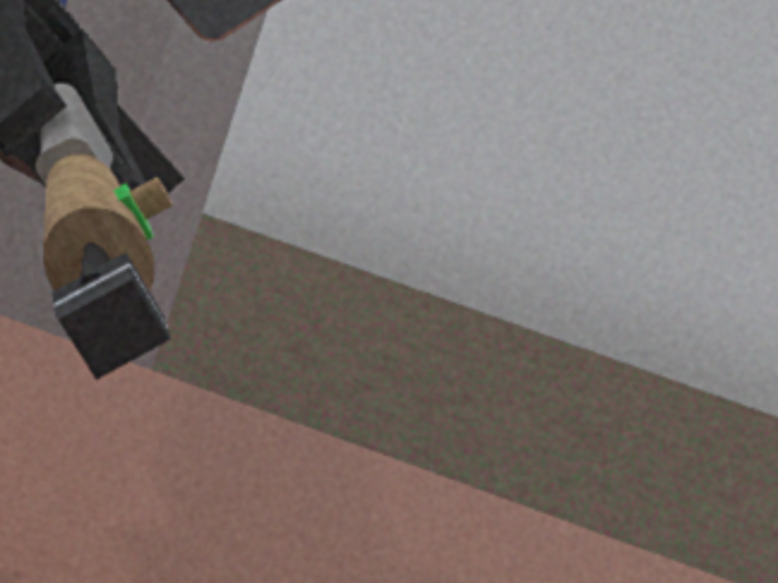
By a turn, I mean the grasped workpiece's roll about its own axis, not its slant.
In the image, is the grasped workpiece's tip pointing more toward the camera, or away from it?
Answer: toward

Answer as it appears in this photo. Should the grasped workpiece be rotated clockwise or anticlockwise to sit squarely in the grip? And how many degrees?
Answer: anticlockwise, 11 degrees

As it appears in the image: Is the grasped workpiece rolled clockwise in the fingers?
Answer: yes

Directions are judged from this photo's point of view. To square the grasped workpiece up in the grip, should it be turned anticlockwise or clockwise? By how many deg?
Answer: anticlockwise, 11 degrees
